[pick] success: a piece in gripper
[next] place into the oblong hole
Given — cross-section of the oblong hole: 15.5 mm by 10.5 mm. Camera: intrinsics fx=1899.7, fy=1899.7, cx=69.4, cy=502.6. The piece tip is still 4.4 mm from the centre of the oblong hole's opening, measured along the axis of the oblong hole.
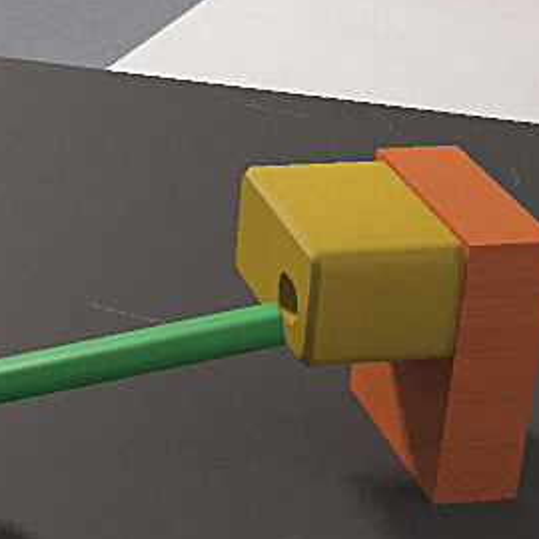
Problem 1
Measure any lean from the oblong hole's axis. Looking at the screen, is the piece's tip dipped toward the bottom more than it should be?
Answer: No

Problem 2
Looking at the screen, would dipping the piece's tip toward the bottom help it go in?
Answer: Yes

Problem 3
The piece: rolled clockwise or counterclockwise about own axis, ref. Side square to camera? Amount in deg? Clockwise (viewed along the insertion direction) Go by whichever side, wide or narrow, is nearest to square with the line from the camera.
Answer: Clockwise, 21°
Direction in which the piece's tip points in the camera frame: [0.98, -0.20, -0.04]

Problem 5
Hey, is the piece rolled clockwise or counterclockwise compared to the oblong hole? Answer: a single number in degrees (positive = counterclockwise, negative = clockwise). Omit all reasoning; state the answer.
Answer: 6
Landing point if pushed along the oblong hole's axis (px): [299, 322]

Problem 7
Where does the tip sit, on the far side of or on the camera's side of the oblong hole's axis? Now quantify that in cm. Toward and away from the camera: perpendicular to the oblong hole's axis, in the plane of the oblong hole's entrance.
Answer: Camera's side, 0.83 cm

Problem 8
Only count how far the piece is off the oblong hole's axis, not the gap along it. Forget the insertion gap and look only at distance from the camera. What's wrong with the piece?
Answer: Too close to the camera.
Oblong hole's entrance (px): [287, 297]
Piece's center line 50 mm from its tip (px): [73, 366]

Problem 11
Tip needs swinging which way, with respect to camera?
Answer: Away from the camera.
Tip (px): [281, 323]
